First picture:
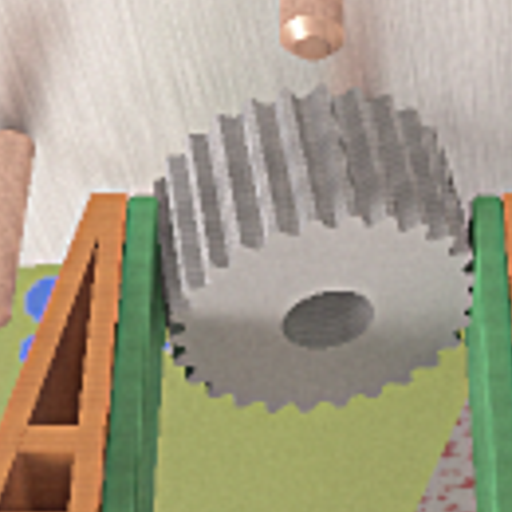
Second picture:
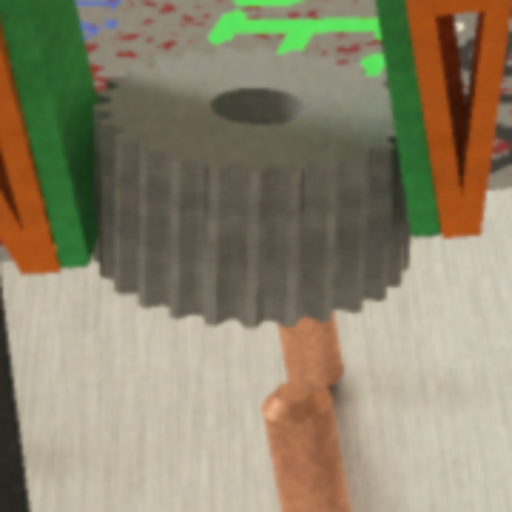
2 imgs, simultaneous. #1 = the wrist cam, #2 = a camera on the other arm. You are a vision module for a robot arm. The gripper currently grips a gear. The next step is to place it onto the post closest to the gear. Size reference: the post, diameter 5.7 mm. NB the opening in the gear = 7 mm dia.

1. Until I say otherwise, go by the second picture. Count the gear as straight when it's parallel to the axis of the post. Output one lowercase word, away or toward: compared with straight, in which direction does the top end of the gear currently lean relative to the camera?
away
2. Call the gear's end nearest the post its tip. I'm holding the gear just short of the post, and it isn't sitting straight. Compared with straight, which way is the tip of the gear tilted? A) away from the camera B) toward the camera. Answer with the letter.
B
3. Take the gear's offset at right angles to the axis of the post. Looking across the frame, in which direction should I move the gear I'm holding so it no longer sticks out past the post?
To the right.
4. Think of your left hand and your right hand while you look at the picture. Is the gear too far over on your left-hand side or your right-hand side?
It's too far over on the left-hand side.
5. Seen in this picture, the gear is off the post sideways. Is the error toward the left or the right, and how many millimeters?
Toward the left, 1.3 mm
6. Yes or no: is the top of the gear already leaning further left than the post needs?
no
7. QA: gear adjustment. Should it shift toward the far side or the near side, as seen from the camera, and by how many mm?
Far side, 1.2 mm
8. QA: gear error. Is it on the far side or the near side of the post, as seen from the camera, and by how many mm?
Near side, 1.2 mm
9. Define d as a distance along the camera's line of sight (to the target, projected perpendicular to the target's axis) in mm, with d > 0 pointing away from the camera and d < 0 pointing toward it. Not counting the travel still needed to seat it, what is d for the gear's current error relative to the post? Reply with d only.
-1.2
